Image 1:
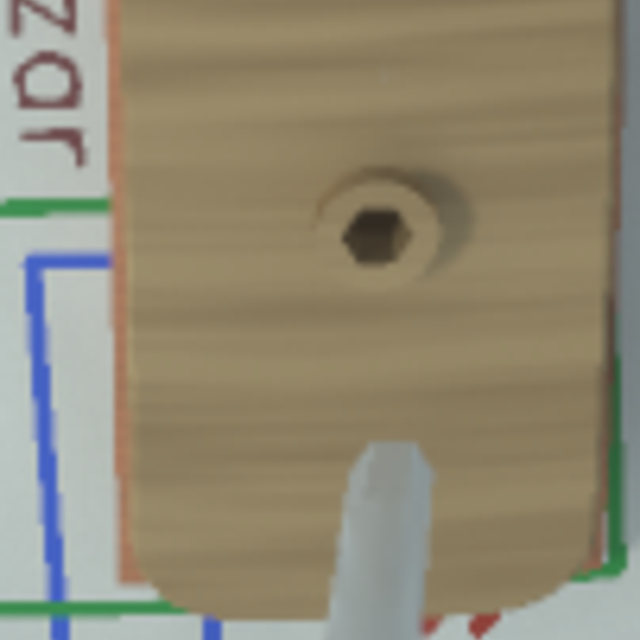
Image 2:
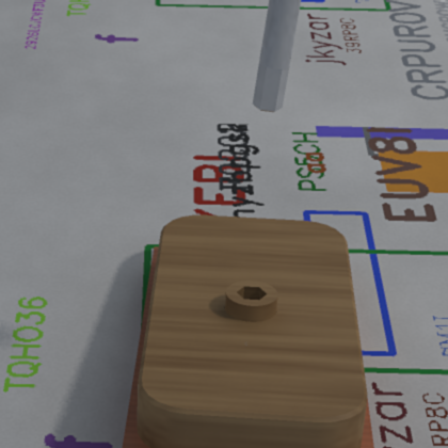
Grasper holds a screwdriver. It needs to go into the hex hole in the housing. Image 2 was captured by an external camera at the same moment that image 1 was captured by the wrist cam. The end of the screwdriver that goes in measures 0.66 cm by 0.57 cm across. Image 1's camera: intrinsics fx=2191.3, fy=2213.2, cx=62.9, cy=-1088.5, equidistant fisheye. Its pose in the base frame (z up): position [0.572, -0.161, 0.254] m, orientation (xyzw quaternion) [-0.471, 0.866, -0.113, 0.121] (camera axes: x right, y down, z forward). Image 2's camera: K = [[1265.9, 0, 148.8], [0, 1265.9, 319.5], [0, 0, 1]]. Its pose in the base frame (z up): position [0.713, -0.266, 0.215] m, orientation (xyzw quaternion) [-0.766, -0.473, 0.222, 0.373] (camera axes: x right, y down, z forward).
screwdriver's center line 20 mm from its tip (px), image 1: (377, 597)
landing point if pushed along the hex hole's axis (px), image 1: (374, 244)
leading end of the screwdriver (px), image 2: (267, 107)
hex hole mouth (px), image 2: (251, 293)
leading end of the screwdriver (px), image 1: (391, 469)
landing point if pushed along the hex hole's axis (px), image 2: (253, 291)
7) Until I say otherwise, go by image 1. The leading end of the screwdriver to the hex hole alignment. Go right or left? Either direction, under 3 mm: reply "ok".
ok
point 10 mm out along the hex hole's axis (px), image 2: (254, 255)
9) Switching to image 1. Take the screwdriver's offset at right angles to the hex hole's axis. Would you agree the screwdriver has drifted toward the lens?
No
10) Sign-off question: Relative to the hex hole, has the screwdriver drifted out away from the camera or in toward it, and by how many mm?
Out away from the camera, 0.8 mm
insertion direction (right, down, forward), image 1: [0.10, 0.17, 0.98]
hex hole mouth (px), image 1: (377, 236)
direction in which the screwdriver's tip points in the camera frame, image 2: [-0.11, 0.85, 0.52]
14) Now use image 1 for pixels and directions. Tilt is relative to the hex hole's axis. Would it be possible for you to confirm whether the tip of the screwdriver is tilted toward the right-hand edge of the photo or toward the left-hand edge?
It is tilted toward the right-hand edge.
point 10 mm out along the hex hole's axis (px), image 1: (380, 278)
